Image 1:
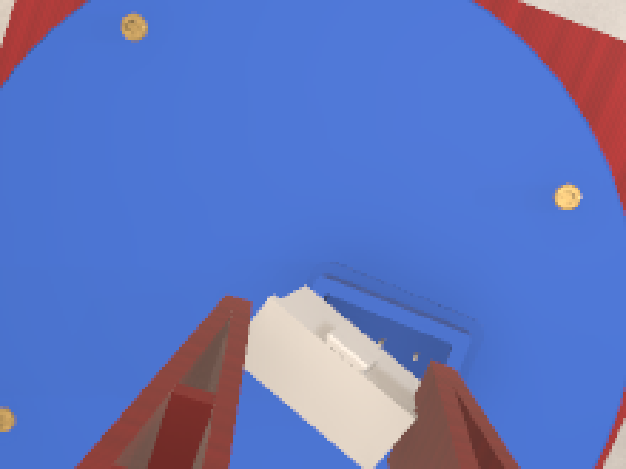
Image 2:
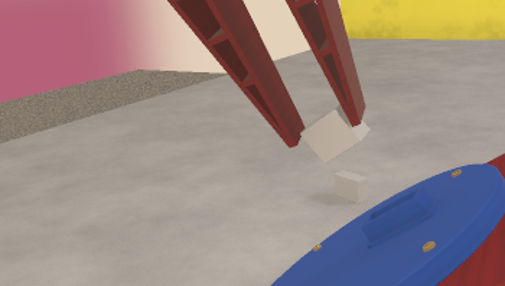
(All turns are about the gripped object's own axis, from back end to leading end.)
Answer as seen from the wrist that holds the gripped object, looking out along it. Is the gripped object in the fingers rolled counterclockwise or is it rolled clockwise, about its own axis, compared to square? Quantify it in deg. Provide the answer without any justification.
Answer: 18.2 degrees clockwise
